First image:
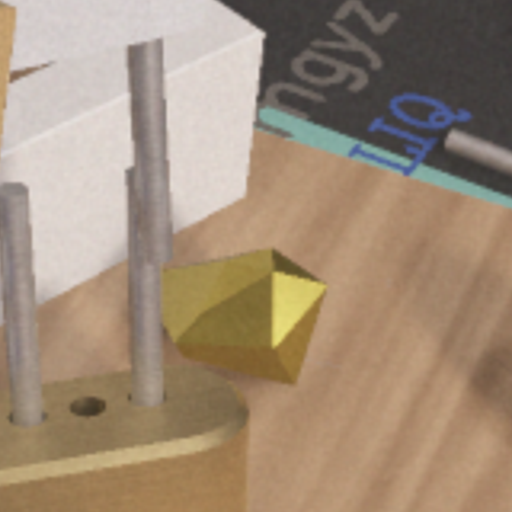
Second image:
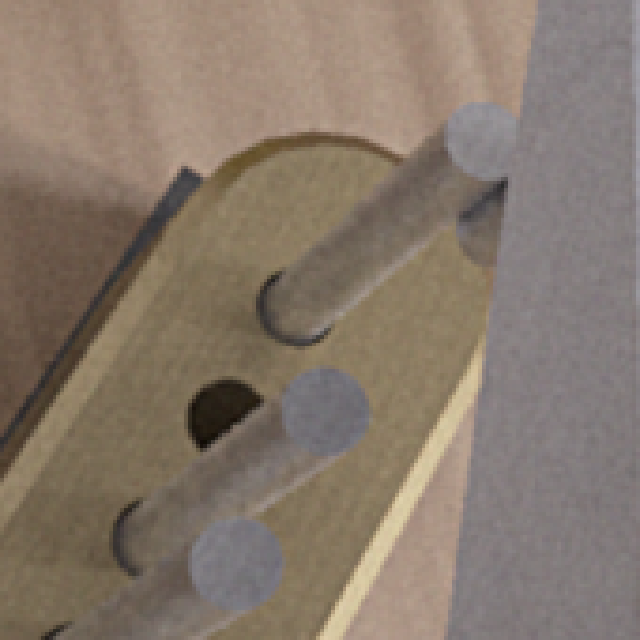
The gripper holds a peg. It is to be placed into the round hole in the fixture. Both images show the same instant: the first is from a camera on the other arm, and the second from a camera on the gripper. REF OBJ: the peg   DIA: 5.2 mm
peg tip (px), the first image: x=156, y=255
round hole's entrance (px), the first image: x=87, y=406
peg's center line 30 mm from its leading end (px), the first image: x=145, y=64
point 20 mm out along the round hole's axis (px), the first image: x=82, y=297
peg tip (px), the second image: x=492, y=231
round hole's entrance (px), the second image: x=228, y=419
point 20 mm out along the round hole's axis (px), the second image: x=310, y=351
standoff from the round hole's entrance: 0.0280 m
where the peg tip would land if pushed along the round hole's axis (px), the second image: x=359, y=338
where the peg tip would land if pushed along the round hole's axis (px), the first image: x=159, y=412
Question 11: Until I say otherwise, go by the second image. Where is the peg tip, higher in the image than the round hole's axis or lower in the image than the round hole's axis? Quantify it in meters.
higher, 0.0074 m
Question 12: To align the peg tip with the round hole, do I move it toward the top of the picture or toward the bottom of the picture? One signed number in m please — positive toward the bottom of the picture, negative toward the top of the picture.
0.0074
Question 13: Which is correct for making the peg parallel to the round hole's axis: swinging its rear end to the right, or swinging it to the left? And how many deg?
Hard to tell from this view: probably between 14° left and 15° right. I'd look again from closer, or from another side.
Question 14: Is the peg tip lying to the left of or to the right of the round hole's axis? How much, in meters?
right, 0.0091 m
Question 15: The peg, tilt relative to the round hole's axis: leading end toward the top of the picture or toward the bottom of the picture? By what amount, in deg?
Hard to tell from this view: somewhere between 17° up and 11° down. I'd look again from closer, or from another side.
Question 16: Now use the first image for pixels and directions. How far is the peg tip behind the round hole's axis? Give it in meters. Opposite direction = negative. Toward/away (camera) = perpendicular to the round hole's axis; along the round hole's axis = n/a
-0.0025
